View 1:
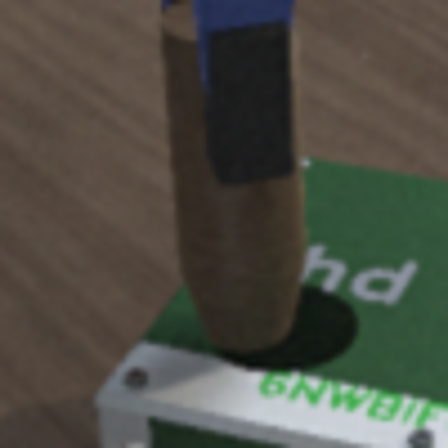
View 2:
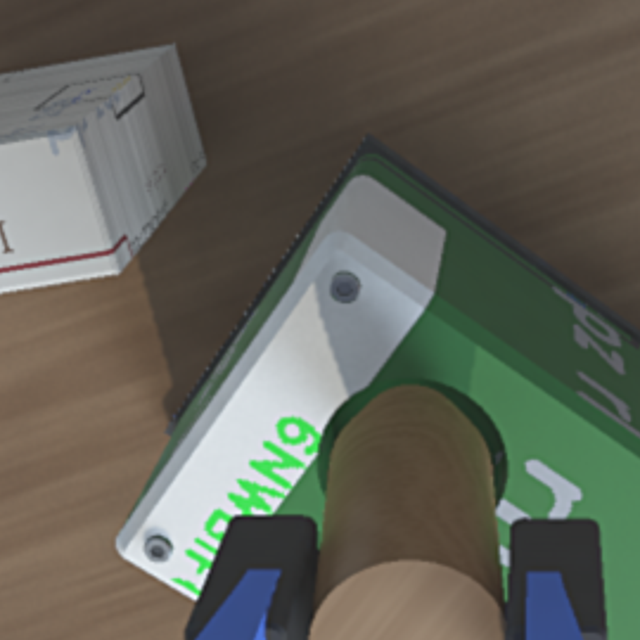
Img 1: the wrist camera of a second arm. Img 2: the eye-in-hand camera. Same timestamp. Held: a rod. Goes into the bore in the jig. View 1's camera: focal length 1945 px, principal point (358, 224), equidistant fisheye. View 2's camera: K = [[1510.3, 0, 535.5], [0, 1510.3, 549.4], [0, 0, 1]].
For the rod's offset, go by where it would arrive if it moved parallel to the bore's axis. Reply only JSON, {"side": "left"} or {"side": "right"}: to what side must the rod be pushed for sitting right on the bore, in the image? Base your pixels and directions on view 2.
{"side": "right"}
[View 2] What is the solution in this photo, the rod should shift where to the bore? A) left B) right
B
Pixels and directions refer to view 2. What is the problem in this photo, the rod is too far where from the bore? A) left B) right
A
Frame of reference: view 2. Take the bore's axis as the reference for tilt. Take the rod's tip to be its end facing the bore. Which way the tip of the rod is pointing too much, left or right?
It points too much to the left.
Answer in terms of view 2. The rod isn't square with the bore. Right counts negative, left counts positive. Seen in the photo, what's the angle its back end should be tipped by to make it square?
4°
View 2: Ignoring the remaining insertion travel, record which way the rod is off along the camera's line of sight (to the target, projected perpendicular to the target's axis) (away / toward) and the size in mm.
Toward, 5 mm
